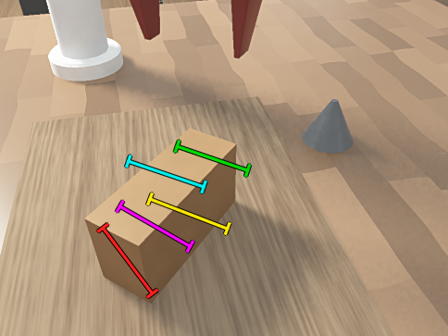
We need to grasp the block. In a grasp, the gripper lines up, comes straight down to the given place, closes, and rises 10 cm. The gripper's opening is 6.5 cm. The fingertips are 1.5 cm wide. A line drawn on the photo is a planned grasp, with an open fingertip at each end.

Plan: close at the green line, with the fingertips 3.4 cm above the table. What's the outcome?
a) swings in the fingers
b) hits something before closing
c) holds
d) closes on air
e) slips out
c
